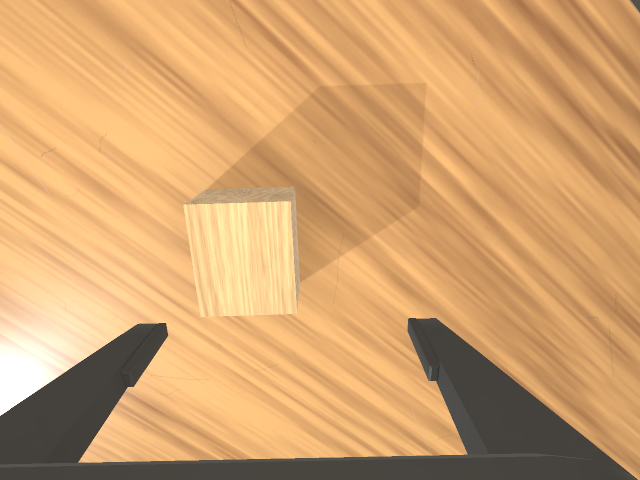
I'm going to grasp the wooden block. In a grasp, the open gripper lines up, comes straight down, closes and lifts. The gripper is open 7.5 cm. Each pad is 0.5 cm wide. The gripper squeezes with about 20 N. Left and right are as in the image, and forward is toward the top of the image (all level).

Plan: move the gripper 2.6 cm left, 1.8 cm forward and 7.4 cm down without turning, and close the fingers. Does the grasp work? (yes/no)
yes
